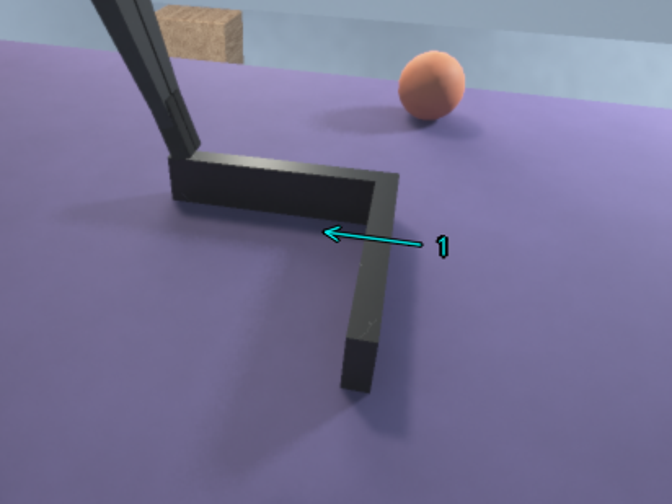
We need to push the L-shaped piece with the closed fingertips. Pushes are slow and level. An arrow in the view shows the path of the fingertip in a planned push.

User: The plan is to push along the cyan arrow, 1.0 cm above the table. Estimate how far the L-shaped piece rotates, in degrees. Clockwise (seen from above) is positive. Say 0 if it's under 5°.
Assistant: 0
